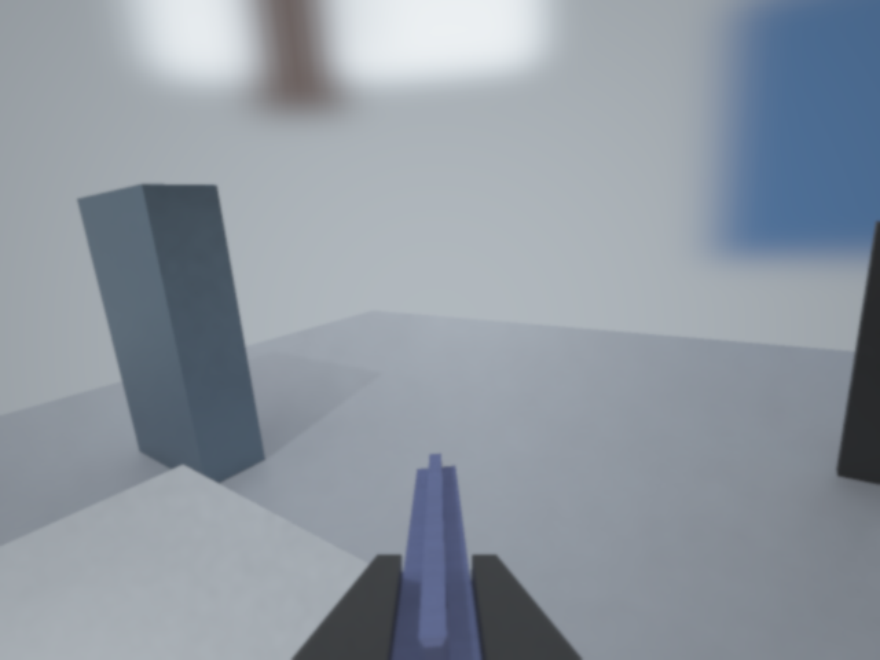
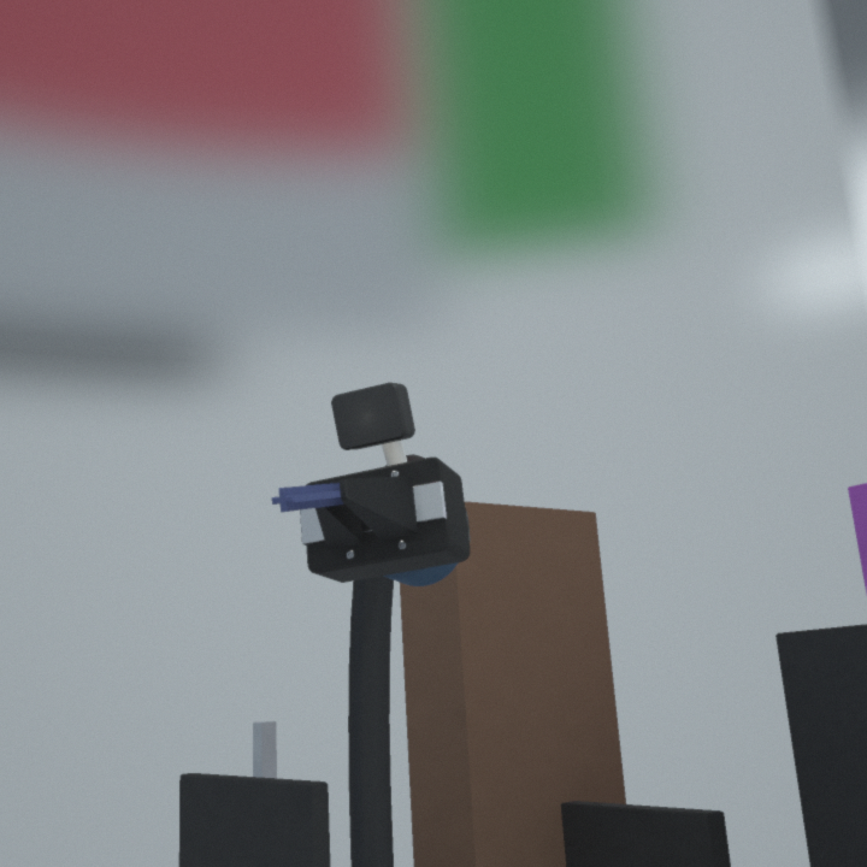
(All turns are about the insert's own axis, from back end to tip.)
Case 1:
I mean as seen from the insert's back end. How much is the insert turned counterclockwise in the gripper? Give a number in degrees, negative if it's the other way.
5
